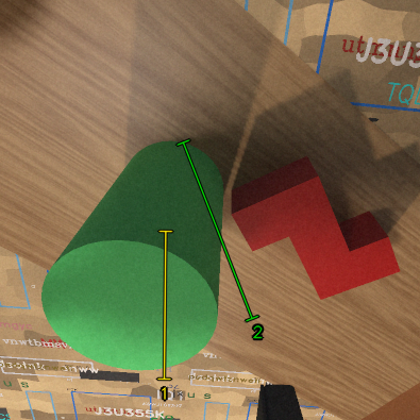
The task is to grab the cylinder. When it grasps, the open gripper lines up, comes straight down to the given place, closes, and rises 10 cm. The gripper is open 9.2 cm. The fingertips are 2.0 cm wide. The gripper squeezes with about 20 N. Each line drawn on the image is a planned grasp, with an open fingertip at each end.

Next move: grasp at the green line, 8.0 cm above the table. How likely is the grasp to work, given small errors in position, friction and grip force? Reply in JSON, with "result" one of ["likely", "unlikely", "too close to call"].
{"result": "unlikely"}
